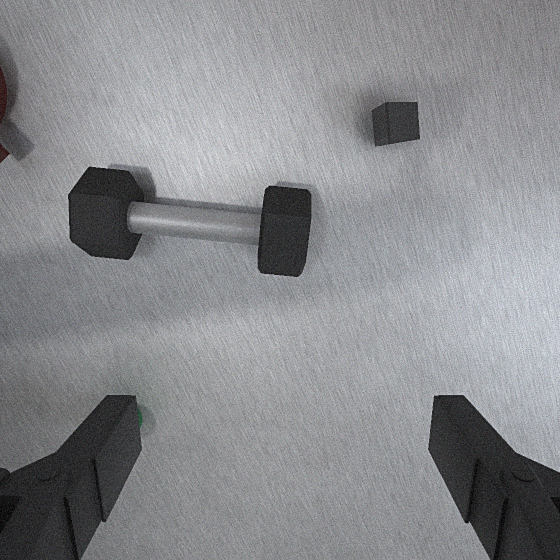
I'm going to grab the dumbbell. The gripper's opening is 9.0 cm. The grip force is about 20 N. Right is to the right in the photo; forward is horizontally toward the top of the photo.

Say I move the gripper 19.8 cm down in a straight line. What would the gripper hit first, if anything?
Nothing
